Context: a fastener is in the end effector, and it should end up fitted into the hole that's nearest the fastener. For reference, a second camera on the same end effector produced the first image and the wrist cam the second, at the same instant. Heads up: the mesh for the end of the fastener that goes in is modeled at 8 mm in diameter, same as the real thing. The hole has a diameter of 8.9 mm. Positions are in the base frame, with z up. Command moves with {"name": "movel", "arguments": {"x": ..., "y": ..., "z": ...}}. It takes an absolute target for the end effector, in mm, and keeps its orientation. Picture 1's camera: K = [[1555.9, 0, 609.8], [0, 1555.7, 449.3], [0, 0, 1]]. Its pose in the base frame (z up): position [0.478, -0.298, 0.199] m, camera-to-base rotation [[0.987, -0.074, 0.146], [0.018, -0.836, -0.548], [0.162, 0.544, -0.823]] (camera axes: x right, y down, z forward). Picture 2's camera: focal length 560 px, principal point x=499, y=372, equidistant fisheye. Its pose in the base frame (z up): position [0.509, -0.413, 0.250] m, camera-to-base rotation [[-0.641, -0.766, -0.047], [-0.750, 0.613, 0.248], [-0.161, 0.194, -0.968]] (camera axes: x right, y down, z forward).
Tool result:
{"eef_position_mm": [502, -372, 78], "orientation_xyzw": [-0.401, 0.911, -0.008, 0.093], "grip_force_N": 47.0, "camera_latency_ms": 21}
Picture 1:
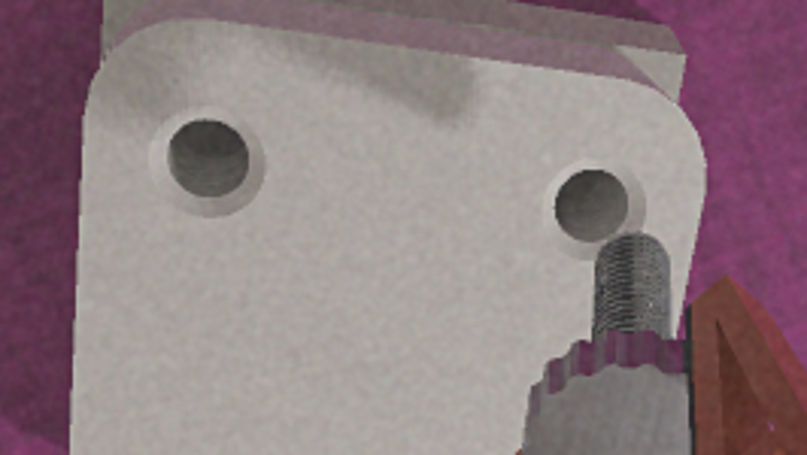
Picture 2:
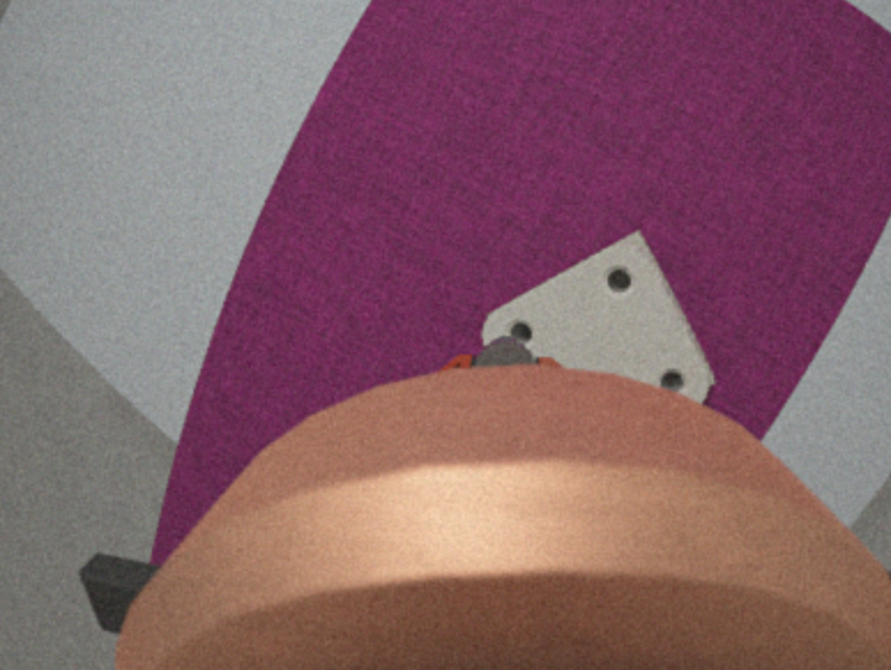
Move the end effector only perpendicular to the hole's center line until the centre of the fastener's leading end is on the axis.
{"name": "movel", "arguments": {"x": 502, "y": -372, "z": 78}}
